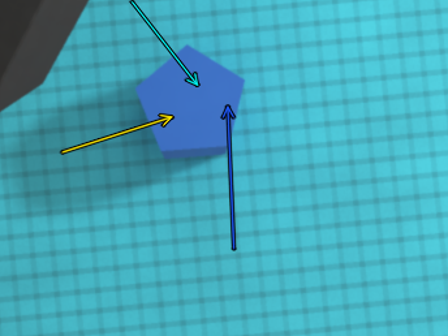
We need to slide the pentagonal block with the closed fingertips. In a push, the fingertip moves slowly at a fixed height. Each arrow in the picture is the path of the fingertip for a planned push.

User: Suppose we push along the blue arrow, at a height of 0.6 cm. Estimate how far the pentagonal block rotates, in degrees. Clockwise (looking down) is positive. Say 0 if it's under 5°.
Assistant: -25
